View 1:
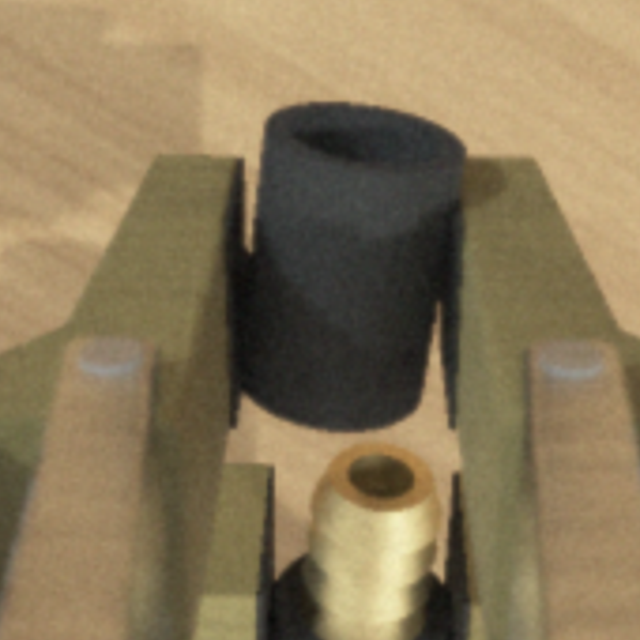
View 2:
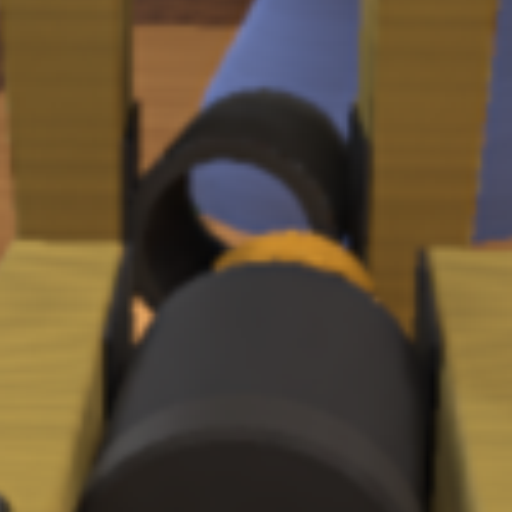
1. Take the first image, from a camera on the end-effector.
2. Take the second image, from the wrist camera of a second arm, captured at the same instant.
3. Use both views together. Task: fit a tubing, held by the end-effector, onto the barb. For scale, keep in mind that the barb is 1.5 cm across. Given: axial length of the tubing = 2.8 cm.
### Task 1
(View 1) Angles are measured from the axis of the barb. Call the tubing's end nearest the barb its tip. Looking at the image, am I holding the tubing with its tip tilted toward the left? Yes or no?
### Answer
Yes
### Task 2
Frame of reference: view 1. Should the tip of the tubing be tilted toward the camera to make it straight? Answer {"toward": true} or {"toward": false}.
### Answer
{"toward": false}
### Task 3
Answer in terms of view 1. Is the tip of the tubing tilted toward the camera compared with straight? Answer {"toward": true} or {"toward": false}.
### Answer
{"toward": true}
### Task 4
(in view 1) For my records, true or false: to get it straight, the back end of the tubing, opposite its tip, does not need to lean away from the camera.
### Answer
True
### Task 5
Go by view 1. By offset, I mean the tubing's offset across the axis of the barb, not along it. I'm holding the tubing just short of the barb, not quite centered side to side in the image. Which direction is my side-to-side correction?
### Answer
Rightward.
